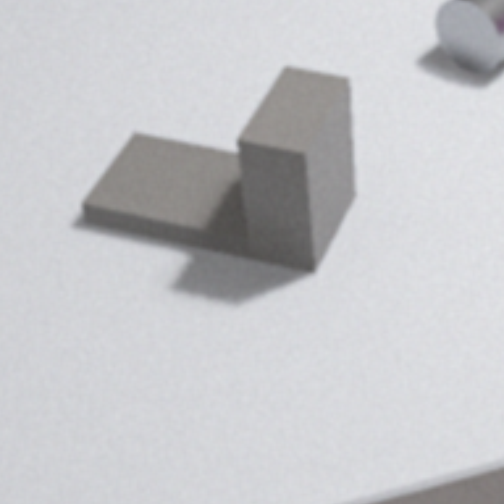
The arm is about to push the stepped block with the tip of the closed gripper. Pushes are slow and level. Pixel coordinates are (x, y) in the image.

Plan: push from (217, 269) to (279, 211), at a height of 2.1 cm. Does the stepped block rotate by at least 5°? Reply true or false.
true
